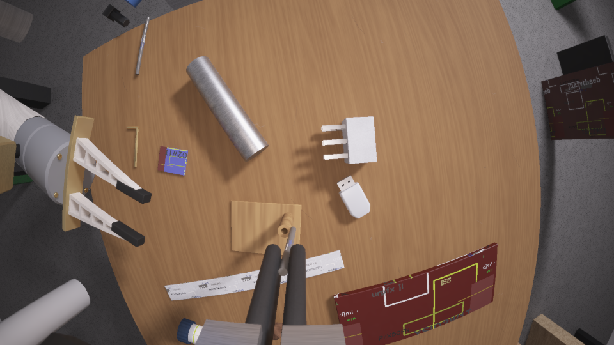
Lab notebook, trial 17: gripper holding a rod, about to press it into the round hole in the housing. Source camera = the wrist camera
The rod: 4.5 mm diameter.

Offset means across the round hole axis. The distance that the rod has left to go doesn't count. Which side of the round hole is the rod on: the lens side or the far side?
the lens side
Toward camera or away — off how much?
3.4 mm toward the camera.
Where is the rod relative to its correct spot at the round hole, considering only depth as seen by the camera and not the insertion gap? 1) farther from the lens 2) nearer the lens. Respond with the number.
2
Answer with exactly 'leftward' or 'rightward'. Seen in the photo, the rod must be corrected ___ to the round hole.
leftward
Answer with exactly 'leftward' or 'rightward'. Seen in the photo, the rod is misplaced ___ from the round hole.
rightward
